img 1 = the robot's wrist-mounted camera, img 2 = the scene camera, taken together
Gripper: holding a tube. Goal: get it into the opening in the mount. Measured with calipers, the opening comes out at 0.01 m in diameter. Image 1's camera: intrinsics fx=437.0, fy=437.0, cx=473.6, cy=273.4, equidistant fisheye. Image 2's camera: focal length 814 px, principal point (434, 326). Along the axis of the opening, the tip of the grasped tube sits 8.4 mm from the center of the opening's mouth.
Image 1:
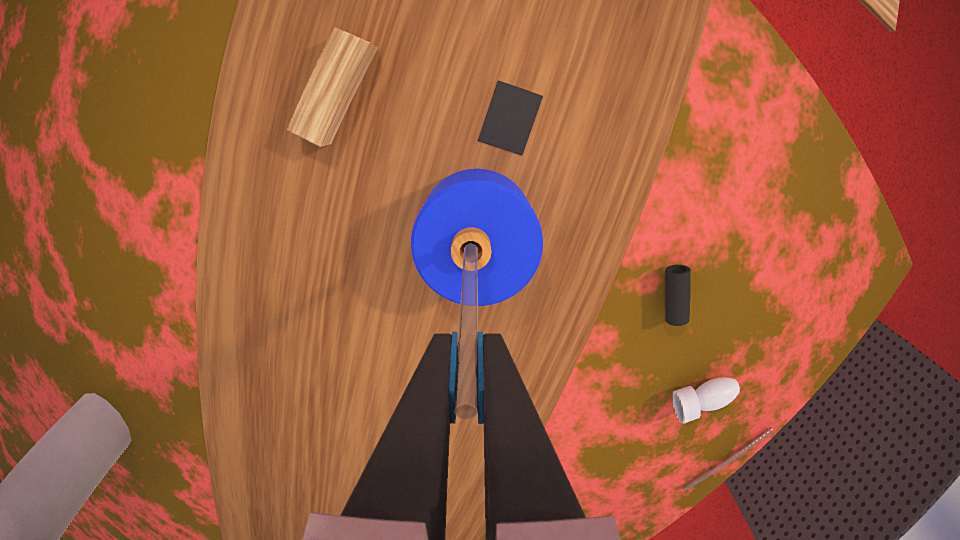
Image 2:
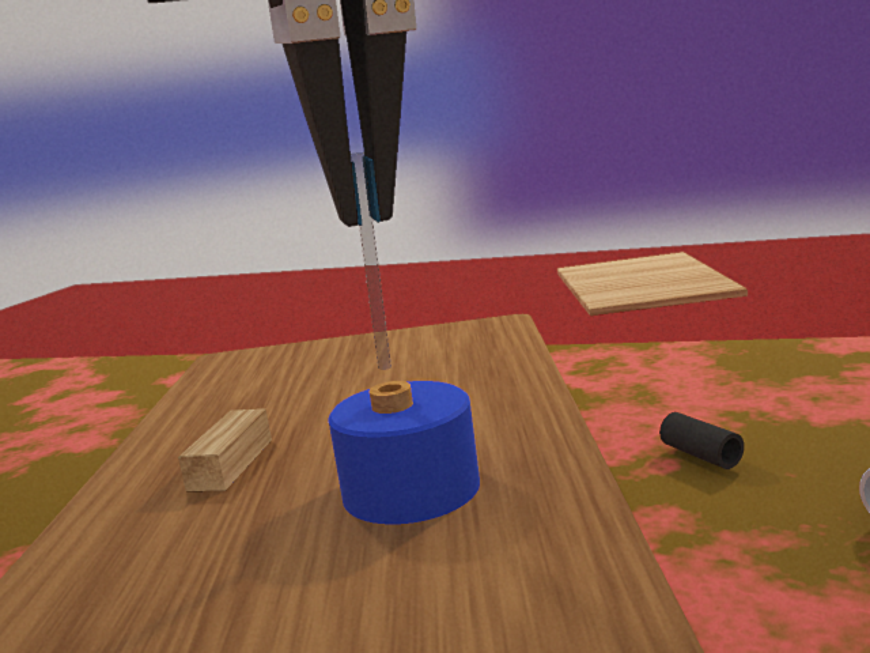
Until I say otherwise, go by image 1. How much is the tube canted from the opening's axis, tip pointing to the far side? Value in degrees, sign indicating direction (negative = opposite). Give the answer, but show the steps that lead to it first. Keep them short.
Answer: Tip at (470, 249)
50 mm back along its center line: (468, 318)
If it were straight, that would be at (469, 301)
The difference has a component of 17.6 px to the far side
At about 2.92 px/mm, that's 17.6 / 2.92 = 6.0 mm
Its rear end leans asin(6.0 / 50) = 7° that way, so its tip points to the near side
Final answer: -7
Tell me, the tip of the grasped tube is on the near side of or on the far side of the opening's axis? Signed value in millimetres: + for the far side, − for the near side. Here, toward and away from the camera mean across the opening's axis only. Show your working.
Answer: Image 1: tip at (470, 249), opening at (471, 251)
Image 2: tip at (384, 367), opening at (389, 388)
Let g be the gap along the axis, d the offset away from image 1's camera, and s the offset to the right in image 1
s ≈ -0.1 mm
In image 1 it looks -0.8 mm out along the axis: 0.32 g + 0.95 d = -0.8
In image 2 it looks 9.1 mm out along the axis: 0.95 g - 0.32 d + 0.06 s = 9.1
Solving: g = 8.4 mm, d = -3.7 mm
Final answer: -3.7
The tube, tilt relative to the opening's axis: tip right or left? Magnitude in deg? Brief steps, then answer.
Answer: Tip at (470, 249)
50 mm back along its center line: (468, 318)
If it were straight, that would be at (469, 301)
The difference has a component of 0.1 px left
At about 3.26 px/mm, that's 0.1 / 3.26 = 0.0 mm
Its rear end leans asin(0.0 / 50) = 0° that way
Final answer: 0°
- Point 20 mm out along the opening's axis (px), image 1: (470, 268)
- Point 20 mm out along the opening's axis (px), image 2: (382, 342)
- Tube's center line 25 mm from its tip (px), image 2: (377, 311)
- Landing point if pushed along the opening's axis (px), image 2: (387, 385)
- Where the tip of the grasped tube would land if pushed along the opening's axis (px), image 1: (470, 243)
